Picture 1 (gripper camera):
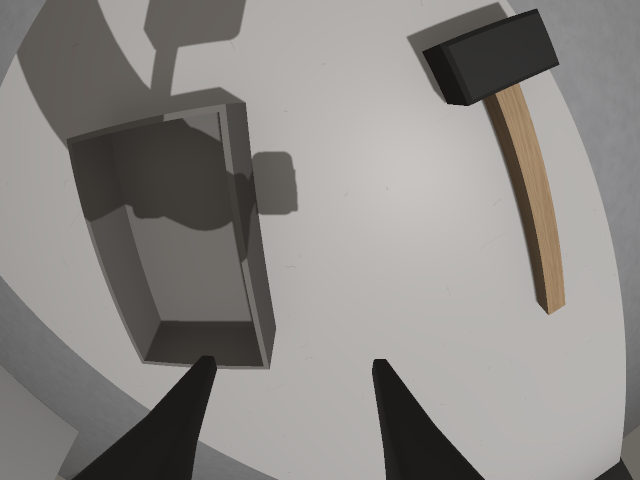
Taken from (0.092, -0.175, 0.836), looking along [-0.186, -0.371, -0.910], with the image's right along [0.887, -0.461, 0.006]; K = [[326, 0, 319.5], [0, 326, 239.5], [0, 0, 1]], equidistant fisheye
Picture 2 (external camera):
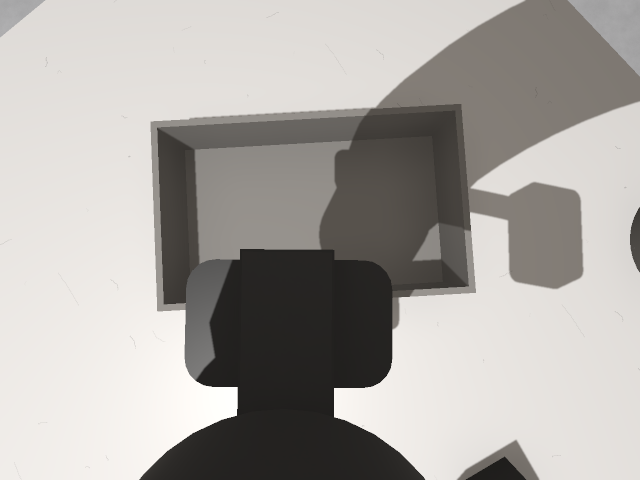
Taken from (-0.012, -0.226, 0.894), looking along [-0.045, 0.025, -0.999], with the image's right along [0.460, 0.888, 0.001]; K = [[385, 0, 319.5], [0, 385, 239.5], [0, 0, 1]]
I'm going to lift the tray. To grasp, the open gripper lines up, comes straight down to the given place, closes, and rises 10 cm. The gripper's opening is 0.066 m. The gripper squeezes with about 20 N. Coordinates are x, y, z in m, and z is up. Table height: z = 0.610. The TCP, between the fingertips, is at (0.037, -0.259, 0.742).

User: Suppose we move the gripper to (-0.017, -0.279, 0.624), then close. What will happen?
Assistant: It's held firmly, and lifts cleanly.

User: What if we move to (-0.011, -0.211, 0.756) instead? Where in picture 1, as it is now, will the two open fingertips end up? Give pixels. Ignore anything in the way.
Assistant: (65, 332) and (200, 351)

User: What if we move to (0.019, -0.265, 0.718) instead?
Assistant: (209, 346) and (338, 350)
